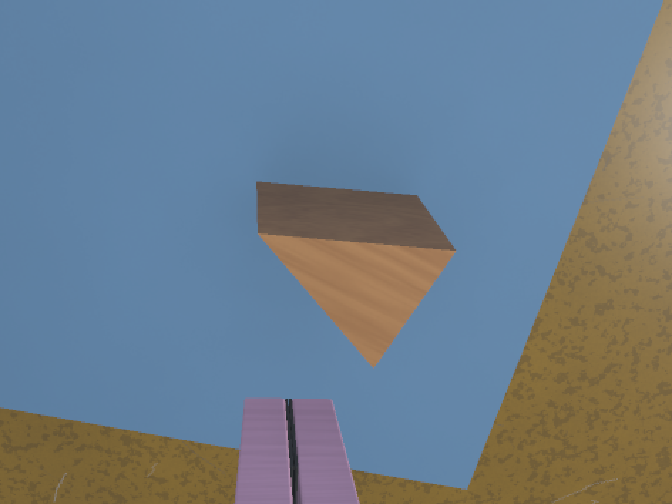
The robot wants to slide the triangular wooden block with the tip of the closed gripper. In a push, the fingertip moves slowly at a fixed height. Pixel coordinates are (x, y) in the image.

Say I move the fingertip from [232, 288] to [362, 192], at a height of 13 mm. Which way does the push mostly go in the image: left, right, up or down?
right

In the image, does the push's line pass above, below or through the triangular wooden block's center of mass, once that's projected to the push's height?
Above it

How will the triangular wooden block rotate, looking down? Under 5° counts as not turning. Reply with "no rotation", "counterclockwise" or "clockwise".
clockwise
